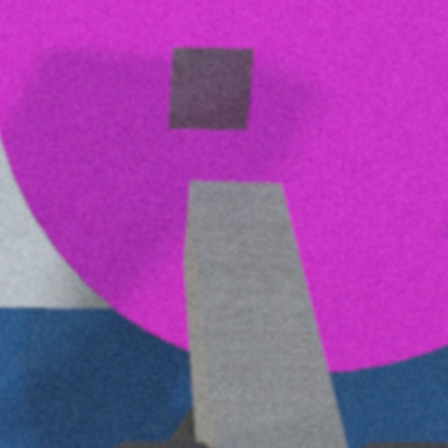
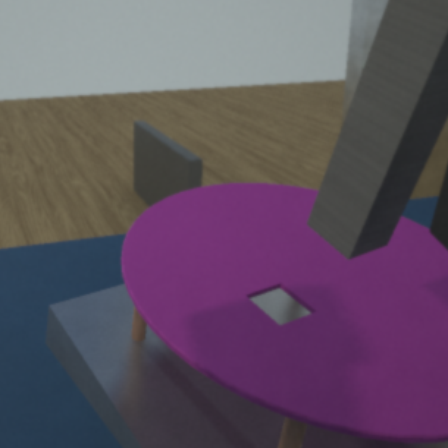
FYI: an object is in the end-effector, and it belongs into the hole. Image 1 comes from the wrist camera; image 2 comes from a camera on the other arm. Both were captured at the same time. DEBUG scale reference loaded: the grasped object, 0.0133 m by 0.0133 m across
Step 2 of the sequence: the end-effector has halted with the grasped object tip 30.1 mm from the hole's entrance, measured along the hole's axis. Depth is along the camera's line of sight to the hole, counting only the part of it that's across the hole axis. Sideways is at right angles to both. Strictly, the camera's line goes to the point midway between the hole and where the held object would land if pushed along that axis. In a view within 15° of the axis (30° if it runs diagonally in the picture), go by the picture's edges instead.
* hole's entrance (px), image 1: [211, 90]
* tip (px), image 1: [231, 222]
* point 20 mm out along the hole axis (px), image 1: [225, 114]
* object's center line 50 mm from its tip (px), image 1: [260, 414]
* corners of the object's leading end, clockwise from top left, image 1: [190, 179], [281, 182], [270, 264], [183, 261]
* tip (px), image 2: [346, 235]
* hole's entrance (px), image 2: [280, 303]
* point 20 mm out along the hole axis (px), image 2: [293, 242]
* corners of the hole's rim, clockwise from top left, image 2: [245, 295], [281, 283], [316, 311], [280, 325]
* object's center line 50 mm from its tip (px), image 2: [426, 43]
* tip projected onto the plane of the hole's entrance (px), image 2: [320, 333]
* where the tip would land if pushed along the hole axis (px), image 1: [209, 173]
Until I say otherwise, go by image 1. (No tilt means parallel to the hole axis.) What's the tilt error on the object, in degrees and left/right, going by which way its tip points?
3° right
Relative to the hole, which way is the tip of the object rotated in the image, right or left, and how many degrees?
Right, 3 degrees
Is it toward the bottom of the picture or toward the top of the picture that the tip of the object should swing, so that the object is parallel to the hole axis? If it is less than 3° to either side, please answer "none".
down
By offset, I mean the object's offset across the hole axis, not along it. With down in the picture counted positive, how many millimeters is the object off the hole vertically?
13.9 mm
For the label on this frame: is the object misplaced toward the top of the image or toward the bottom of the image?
Bottom
